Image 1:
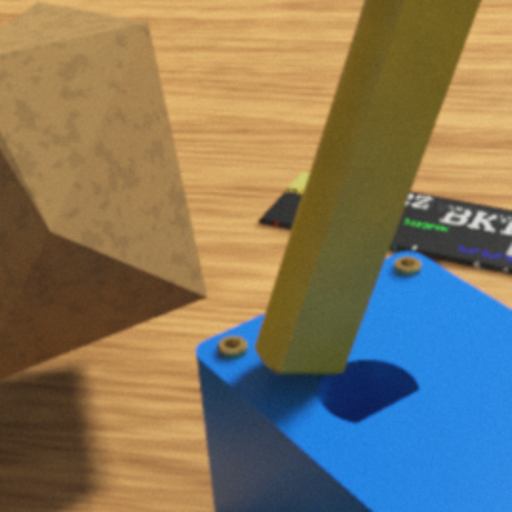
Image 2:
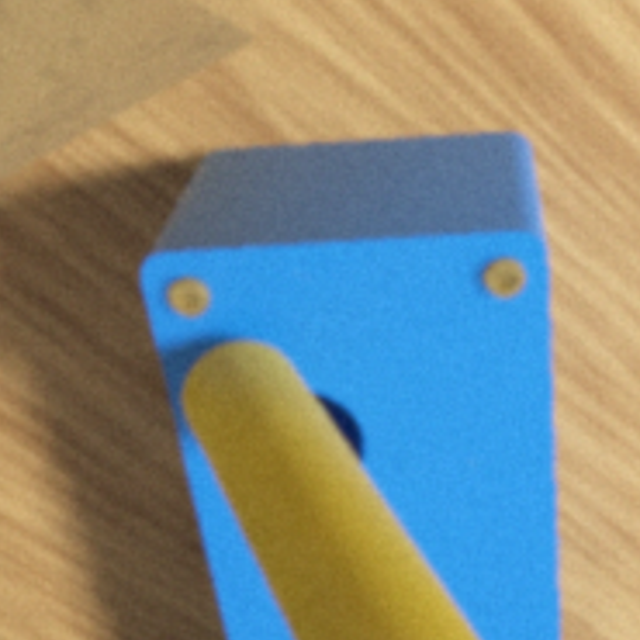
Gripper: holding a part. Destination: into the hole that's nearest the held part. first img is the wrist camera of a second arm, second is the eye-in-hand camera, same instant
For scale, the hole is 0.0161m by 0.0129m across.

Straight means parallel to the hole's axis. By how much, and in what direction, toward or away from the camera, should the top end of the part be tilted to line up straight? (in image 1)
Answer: 14° toward the camera

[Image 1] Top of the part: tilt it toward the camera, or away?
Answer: Toward

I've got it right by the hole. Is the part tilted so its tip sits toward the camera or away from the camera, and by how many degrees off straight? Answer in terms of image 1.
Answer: Tip toward the camera, 14°

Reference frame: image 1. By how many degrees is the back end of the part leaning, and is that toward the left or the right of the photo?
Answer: 18°, toward the right.

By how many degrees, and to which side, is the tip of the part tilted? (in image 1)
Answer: 18° to the left

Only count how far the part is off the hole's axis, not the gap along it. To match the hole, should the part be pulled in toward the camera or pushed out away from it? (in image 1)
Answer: Pulled in

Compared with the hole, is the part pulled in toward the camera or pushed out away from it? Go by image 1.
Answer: Pushed out

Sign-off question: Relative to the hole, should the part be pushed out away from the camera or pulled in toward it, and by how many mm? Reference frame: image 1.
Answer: In toward the camera, 4 mm

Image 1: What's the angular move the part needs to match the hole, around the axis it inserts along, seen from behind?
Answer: 8 degrees counterclockwise

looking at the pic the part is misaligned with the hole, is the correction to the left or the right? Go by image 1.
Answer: to the right

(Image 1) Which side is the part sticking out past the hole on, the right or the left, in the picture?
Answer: left

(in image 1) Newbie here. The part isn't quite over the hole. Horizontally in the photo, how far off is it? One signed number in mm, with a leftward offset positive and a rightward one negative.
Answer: +11 mm
